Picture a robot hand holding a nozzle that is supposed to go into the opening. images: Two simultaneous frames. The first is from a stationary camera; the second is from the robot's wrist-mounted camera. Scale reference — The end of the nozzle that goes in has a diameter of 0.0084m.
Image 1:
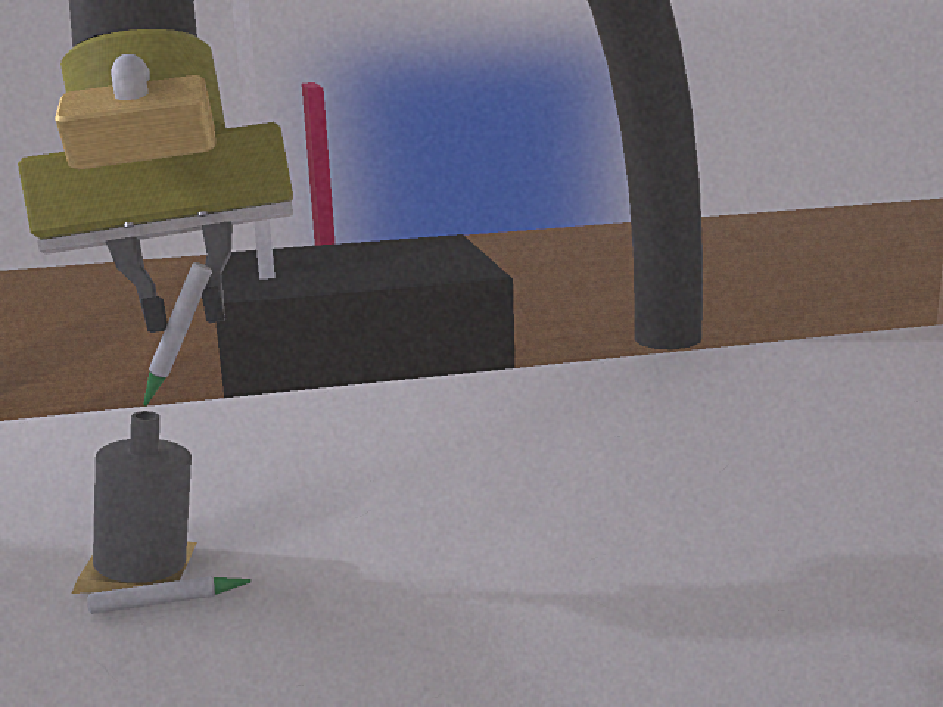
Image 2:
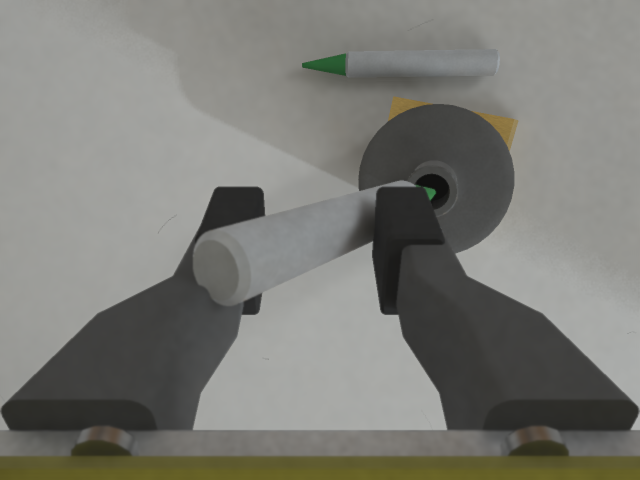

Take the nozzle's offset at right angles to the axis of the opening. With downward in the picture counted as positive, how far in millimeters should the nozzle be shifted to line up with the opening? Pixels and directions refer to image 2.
+0.7 mm

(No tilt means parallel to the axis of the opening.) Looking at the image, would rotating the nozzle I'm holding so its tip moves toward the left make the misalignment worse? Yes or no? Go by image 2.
No

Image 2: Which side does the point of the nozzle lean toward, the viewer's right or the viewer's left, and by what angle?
The viewer's right, 18°

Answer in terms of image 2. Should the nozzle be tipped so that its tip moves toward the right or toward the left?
Its tip should move toward the left.
